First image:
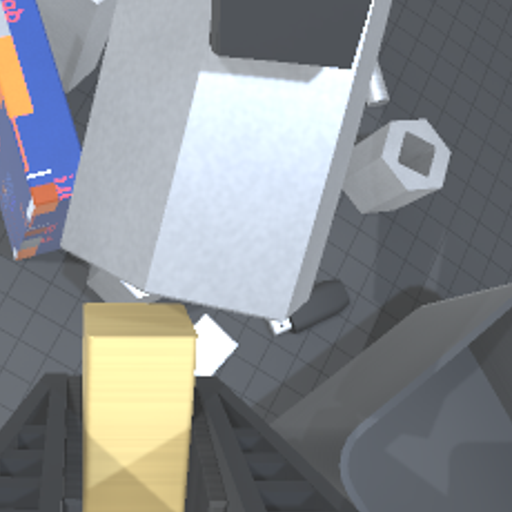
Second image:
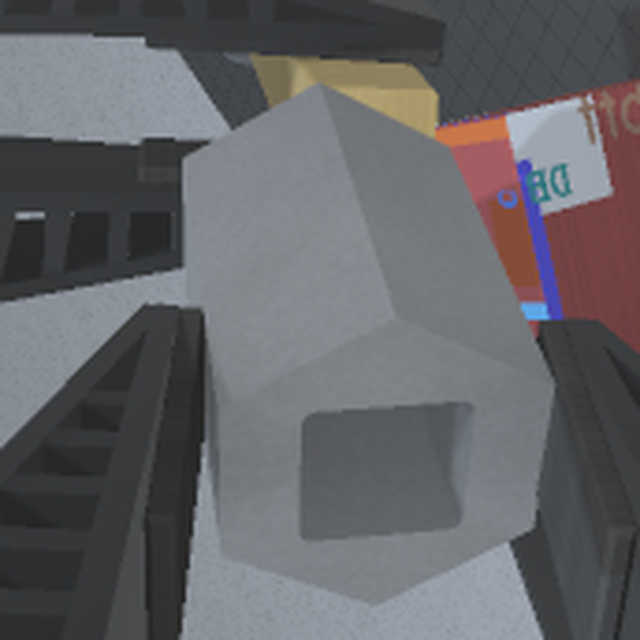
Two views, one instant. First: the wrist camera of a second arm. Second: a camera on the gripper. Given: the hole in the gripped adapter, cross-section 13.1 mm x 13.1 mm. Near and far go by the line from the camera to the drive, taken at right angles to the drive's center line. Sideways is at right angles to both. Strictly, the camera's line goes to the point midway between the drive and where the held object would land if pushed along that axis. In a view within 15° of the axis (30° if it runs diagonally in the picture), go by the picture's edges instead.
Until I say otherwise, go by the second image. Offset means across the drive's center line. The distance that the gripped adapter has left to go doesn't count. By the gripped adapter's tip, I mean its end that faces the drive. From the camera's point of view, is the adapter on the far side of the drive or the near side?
The far side
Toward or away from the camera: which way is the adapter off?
Away from the camera
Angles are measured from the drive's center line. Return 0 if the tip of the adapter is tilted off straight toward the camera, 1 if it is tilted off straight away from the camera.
0
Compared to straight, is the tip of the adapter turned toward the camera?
Yes
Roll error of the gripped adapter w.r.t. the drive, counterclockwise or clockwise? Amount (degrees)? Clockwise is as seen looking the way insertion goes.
Counterclockwise, 3°
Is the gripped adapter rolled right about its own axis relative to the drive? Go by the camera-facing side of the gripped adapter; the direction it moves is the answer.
No
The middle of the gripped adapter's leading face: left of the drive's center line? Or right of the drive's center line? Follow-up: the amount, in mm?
Left, 8 mm
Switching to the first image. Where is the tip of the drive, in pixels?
[138, 319]
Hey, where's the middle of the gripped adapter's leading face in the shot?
[188, 275]
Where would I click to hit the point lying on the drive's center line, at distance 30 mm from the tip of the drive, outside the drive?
[146, 65]
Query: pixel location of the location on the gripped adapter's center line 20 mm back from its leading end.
[234, 99]
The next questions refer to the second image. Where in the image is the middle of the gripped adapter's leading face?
[314, 216]
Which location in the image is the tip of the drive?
[372, 149]
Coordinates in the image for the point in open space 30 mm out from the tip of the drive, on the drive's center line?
[433, 253]
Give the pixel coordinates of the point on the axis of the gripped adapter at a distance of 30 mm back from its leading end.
[368, 410]
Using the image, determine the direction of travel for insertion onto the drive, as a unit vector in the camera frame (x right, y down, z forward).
[-0.13, -0.41, 0.91]
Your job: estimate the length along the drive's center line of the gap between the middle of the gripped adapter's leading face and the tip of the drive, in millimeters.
7 mm
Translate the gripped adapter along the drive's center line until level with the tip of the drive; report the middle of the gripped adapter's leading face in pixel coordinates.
[305, 192]
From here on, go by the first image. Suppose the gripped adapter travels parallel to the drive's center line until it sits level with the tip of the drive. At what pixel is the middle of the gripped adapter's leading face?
[184, 338]
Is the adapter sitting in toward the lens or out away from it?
in
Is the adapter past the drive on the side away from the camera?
No
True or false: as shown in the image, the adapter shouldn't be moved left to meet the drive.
False
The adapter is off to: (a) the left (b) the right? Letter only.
b
